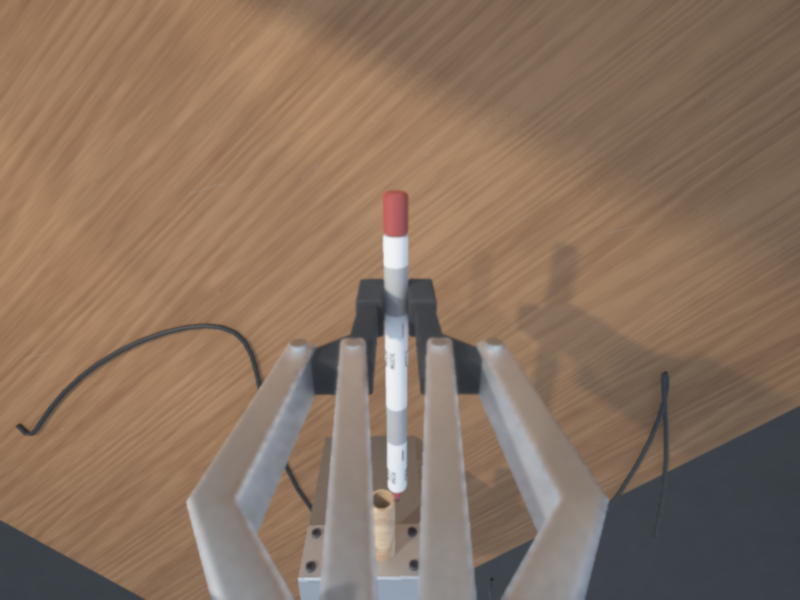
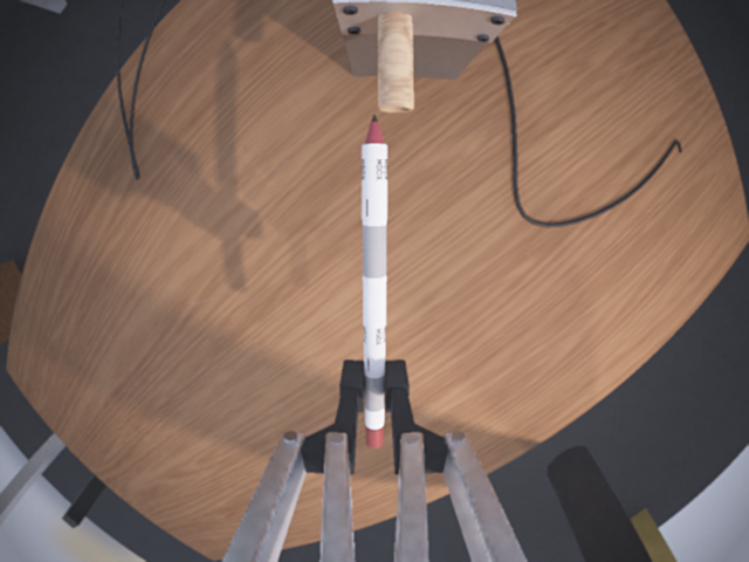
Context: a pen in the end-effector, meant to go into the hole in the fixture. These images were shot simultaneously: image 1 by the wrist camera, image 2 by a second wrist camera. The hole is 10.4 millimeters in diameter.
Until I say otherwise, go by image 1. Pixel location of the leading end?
(397, 501)
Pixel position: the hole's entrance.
(381, 499)
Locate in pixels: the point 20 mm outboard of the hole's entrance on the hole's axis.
(380, 470)
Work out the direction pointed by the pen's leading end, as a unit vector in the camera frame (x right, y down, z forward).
[0.01, 0.90, 0.43]
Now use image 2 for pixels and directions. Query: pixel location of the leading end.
(374, 115)
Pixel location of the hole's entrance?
(395, 109)
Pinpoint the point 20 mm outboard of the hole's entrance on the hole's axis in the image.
(395, 162)
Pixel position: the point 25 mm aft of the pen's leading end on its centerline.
(374, 183)
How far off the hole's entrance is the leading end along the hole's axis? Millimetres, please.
2.9 mm
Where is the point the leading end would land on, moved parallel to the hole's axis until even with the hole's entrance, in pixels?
(374, 107)
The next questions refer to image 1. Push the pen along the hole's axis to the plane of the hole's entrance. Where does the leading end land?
(397, 505)
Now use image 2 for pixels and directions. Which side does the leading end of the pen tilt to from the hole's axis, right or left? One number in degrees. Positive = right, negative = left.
0.0
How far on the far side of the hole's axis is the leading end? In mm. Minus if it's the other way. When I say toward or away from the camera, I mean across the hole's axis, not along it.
-3.6
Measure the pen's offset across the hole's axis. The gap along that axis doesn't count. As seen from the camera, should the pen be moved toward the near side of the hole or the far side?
far
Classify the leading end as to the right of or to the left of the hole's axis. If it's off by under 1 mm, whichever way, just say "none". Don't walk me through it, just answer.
left
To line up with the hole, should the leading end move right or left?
right
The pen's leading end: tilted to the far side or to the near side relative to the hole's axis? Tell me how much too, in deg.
0.0°
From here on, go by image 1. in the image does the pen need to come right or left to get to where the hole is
left
